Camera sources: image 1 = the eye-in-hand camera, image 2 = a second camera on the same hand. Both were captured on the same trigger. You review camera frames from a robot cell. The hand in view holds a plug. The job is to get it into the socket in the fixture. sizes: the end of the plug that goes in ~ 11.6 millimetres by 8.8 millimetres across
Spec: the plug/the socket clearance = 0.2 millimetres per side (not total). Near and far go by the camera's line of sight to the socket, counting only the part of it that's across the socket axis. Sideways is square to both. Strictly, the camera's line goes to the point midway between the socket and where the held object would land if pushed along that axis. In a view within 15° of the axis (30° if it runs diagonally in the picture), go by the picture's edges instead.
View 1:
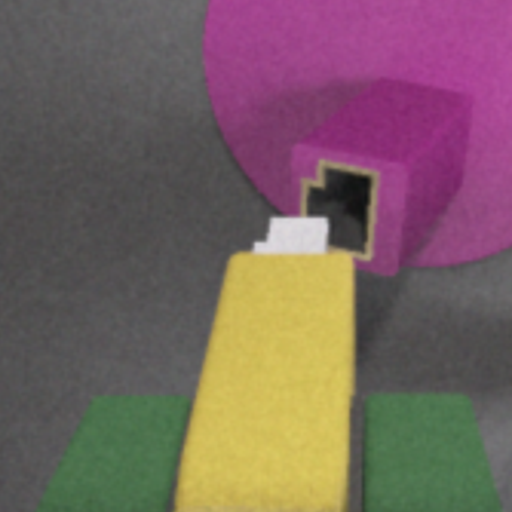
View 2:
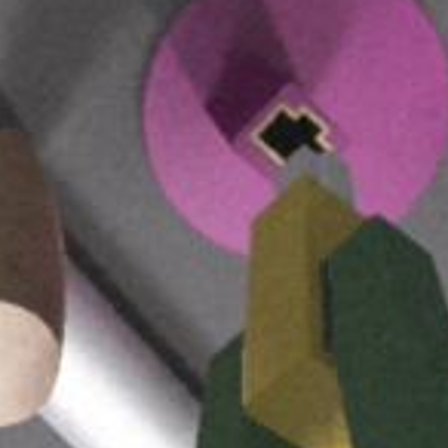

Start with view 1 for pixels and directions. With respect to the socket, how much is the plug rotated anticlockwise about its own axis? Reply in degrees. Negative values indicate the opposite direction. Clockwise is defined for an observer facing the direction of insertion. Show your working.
Across its leading end, its midline runs from [265, 259] to [337, 258]
Matched to the socket, that would run from [265, 257] to [337, 261]
So it's rolled about 5° anticlockwise
Answer: 5
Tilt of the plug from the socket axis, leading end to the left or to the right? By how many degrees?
Left, 16°
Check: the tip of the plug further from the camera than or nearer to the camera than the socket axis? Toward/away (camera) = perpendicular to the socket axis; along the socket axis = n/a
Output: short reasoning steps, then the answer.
View 1: leading end at [301, 259], socket at [345, 210]
View 2: leading end at [316, 176], socket at [292, 143]
Let g be the gap along the axis, d the offset away from view 1's camera, and s the offset to the right in view 1
s ≈ 0.1 mm
In view 1 it looks 8.0 mm out along the axis: 0.53 g + 0.85 d = 8.0
In view 2 it looks 6.8 mm out along the axis: 0.34 g - 0.82 d - 0.47 s = 6.8
Solving: g = 17.1 mm, d = -1.3 mm
Answer: Nearer
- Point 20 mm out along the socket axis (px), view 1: [285, 274]
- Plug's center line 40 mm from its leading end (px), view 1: [277, 460]
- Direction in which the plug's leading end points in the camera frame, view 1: [0.00, -0.63, 0.77]
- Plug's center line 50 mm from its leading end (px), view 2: [322, 380]
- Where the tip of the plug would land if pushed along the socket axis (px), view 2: [292, 150]
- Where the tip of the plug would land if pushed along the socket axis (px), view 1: [351, 205]
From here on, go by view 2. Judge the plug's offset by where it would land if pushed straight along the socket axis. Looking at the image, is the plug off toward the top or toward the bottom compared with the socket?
It's off toward the bottom of the image.
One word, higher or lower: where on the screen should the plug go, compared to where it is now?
higher
